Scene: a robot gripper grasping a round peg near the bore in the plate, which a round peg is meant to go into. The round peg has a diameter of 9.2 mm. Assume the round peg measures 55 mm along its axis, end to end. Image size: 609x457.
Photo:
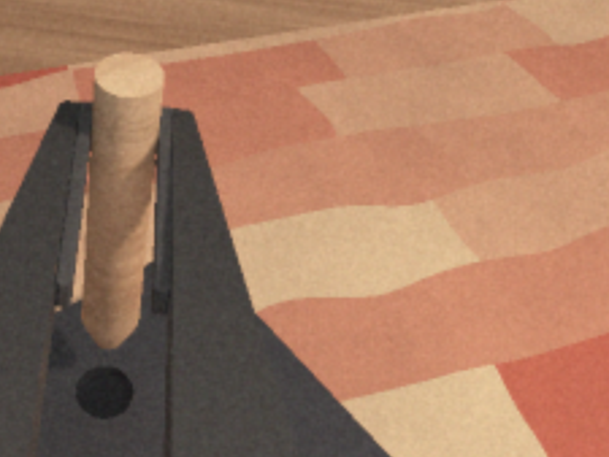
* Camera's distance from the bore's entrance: 17.0 cm
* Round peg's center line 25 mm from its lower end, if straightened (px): [116, 230]
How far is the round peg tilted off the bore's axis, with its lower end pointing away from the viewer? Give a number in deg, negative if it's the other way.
1.0
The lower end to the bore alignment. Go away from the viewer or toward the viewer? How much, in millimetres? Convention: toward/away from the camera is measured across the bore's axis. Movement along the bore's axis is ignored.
Toward, 2.7 mm
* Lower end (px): [108, 336]
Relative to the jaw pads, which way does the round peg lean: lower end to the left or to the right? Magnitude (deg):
Left, 0.2°
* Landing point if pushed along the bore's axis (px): [105, 376]
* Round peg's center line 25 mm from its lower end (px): [116, 232]
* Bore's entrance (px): [104, 391]
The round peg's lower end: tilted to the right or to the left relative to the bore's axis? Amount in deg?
Left, 0.1°
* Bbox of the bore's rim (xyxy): [75, 365, 133, 418]
